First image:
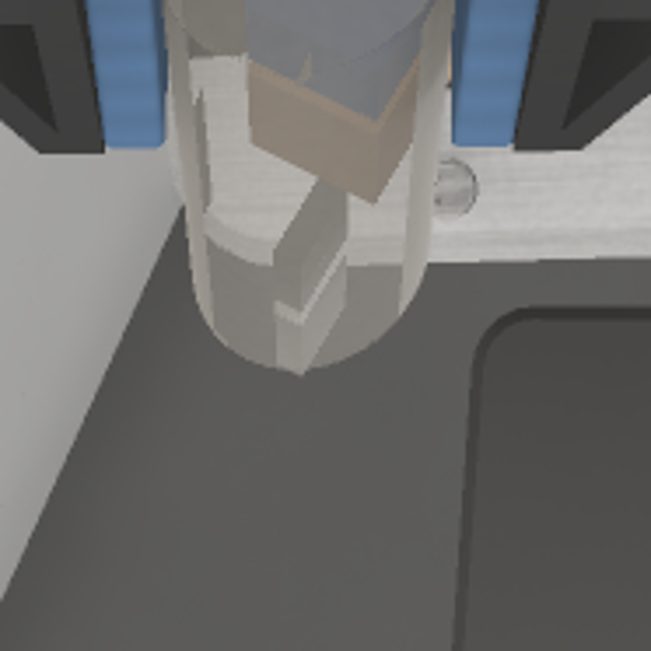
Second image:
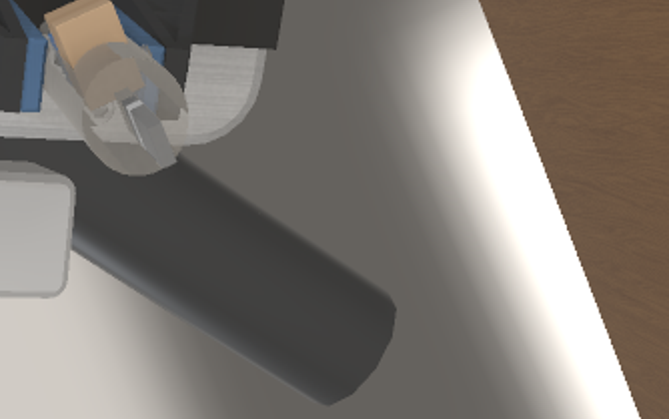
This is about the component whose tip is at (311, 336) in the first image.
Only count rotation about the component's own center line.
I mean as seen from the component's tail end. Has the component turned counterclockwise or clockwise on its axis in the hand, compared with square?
Clockwise

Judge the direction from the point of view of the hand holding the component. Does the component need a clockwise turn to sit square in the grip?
No

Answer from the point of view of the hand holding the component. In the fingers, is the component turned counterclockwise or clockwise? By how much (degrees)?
29 deg clockwise
